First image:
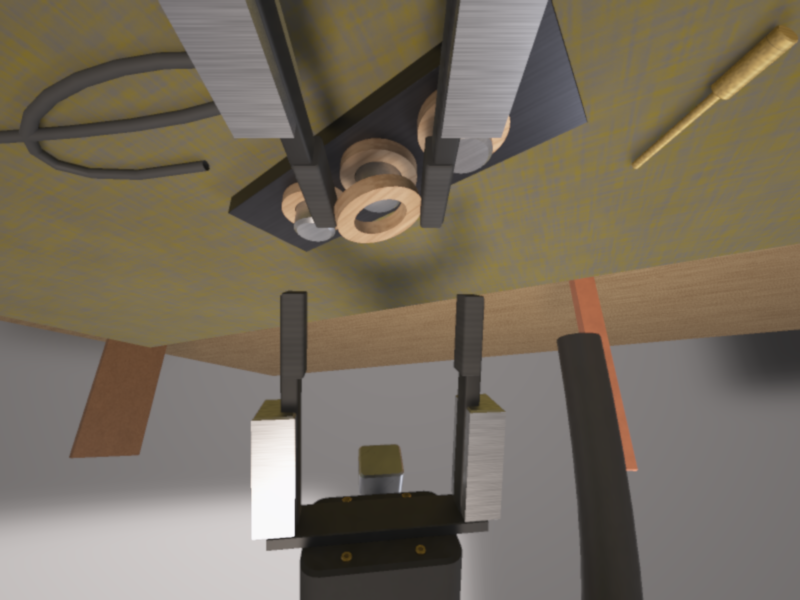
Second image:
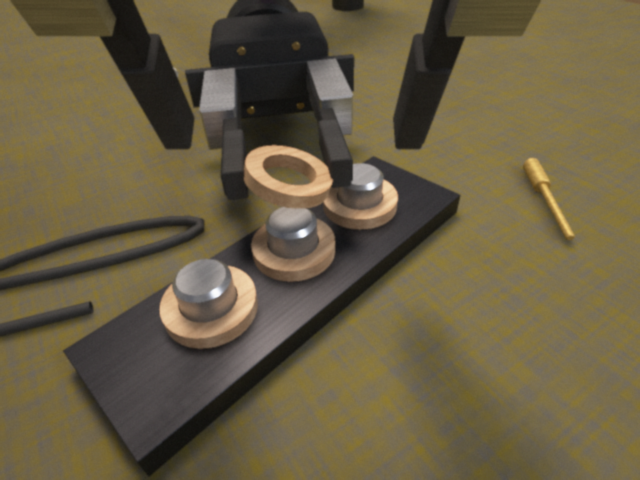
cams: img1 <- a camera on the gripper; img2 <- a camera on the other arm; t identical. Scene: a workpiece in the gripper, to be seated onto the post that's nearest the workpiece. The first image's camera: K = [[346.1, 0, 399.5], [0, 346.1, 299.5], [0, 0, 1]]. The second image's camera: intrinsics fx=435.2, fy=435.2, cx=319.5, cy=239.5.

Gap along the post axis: 12.1 mm
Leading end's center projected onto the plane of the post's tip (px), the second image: (288, 202)
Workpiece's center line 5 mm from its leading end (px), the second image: (288, 173)
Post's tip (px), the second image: (290, 218)
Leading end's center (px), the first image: (376, 205)
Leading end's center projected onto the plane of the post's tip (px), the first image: (377, 184)
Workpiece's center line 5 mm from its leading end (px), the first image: (379, 213)
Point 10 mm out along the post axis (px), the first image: (377, 217)
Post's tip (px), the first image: (377, 200)
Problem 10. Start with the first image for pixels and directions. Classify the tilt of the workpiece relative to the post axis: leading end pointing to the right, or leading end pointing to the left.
Left
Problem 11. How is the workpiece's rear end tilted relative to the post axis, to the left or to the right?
Right
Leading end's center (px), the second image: (286, 182)
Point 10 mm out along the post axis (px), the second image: (288, 201)
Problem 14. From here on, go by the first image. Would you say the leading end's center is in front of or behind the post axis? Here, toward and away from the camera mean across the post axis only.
In front
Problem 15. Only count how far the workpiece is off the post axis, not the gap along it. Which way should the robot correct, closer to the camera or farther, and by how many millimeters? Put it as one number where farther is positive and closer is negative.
+12.3 mm
